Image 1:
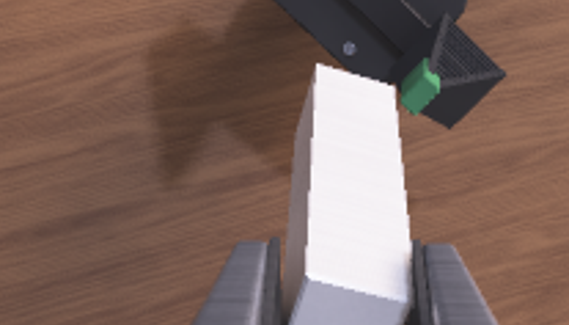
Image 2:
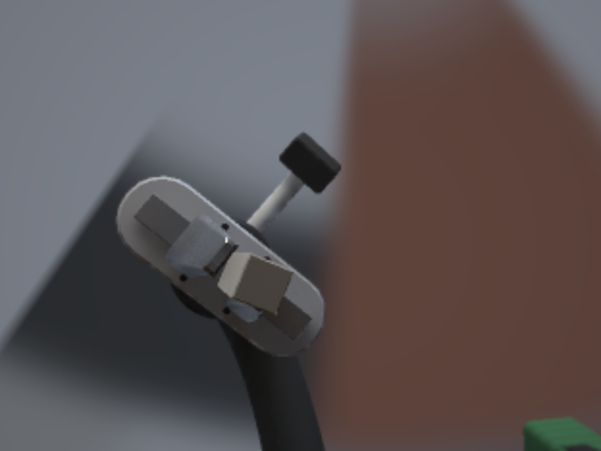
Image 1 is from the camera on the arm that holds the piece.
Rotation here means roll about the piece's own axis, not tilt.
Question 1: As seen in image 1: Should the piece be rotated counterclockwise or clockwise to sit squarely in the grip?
Counterclockwise
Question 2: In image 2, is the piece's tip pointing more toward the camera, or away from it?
Toward
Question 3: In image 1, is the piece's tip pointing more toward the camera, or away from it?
Away
